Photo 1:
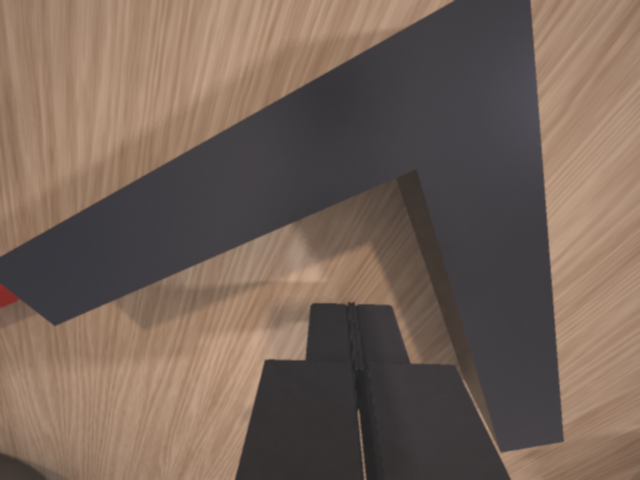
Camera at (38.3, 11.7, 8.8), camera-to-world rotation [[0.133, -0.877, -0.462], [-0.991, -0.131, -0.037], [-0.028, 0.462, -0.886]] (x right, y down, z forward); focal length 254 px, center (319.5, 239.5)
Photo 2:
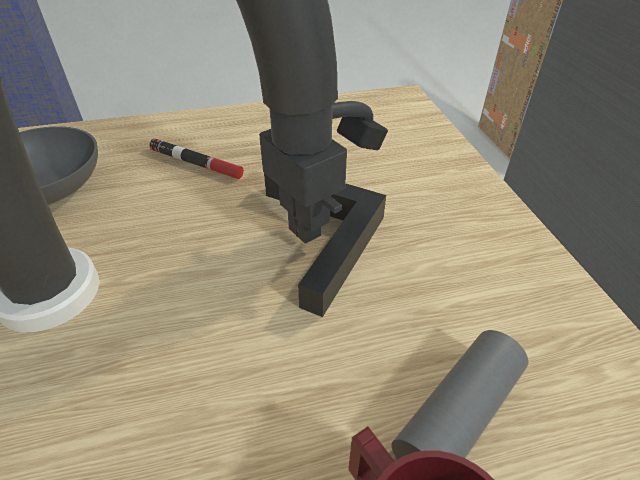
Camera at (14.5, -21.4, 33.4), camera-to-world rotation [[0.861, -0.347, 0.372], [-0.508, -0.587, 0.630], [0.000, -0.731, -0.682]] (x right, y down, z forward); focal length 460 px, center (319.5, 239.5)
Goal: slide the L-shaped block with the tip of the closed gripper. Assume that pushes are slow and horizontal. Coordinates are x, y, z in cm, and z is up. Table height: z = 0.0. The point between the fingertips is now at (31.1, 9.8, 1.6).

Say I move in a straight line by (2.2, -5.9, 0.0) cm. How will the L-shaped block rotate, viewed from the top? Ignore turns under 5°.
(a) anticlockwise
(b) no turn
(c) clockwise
a

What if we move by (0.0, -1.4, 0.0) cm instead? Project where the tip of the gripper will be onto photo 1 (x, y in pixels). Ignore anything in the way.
(384, 327)

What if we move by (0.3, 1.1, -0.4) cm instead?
(323, 305)

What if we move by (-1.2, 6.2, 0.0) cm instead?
(191, 326)

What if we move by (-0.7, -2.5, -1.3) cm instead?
(400, 319)
